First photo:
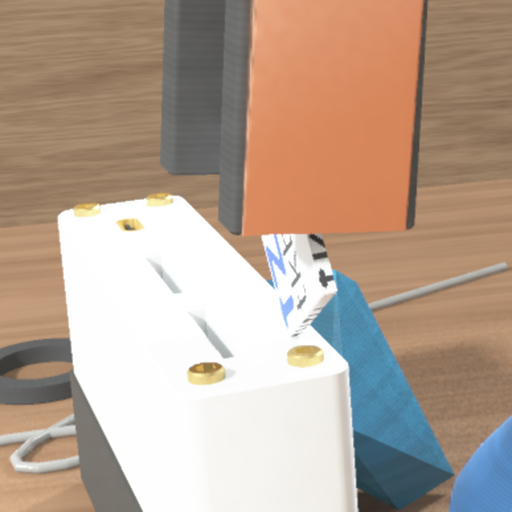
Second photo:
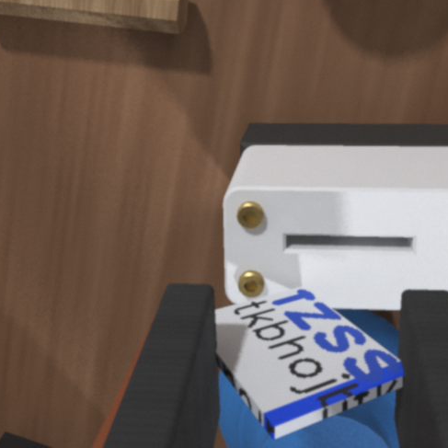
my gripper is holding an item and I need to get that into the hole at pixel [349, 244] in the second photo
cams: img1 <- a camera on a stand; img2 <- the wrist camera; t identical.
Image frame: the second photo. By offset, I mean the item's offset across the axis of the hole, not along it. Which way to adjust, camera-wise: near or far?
Near.

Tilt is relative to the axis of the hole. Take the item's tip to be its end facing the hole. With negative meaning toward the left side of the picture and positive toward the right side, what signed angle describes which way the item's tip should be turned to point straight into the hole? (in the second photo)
+32°

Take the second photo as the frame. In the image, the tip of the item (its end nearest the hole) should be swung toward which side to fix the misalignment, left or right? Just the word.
right

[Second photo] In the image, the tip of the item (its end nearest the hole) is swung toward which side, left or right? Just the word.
left

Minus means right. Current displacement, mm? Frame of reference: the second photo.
19.1 mm

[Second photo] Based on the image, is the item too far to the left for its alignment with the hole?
Yes

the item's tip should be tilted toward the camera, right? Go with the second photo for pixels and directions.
yes

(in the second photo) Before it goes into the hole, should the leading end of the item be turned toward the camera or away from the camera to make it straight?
toward

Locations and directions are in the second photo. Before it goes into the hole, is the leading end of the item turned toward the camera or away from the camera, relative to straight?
away
